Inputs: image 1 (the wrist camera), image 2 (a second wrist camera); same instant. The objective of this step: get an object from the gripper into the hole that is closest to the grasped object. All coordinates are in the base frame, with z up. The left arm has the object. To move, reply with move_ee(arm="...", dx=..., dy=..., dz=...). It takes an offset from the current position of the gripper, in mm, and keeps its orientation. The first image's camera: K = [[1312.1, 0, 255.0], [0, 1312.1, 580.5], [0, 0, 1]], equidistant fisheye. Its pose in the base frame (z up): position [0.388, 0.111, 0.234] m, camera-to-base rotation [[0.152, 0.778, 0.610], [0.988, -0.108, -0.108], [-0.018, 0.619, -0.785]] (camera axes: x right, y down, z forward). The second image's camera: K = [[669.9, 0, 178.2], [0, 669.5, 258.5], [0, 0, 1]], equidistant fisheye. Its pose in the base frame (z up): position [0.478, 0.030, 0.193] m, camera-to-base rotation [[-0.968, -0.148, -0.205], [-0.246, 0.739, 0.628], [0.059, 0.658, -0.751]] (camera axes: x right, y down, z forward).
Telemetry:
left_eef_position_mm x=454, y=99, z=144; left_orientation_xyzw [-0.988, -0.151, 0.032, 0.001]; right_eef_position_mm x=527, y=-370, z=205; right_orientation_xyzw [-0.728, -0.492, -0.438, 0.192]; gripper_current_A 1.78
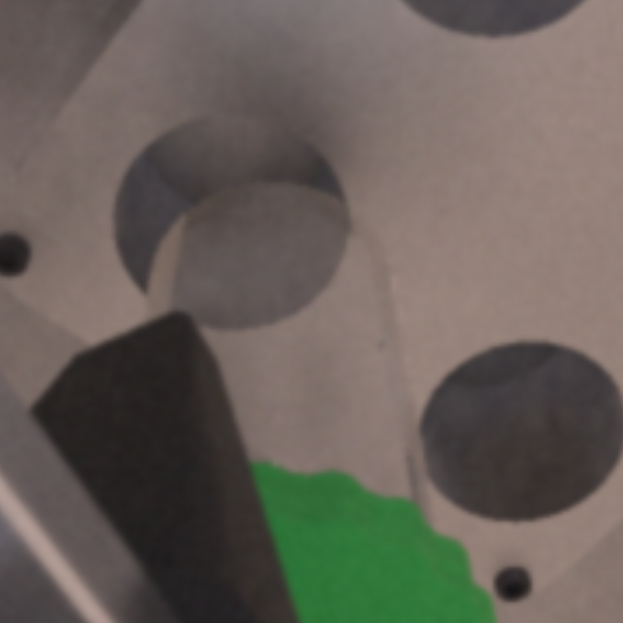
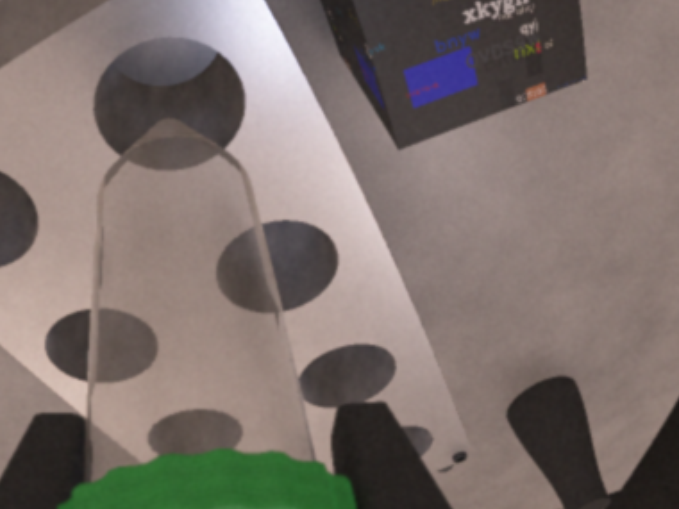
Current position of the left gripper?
x=454, y=99, z=144
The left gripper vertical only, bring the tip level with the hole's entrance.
move_ee(arm="left", dx=0, dy=0, dz=0)
